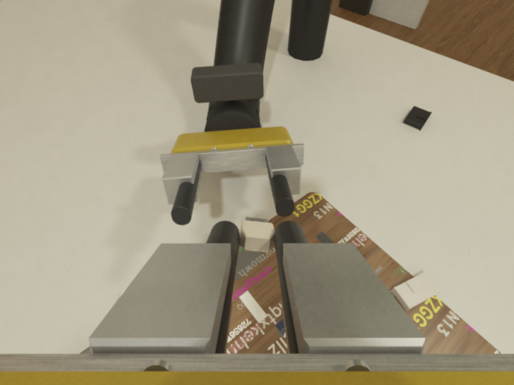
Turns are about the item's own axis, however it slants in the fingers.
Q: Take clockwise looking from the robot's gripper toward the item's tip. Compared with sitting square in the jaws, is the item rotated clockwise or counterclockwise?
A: clockwise
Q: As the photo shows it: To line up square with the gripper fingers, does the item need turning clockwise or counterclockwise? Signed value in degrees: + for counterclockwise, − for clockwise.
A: +7
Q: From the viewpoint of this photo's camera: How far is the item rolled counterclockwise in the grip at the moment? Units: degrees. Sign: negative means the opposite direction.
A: -7
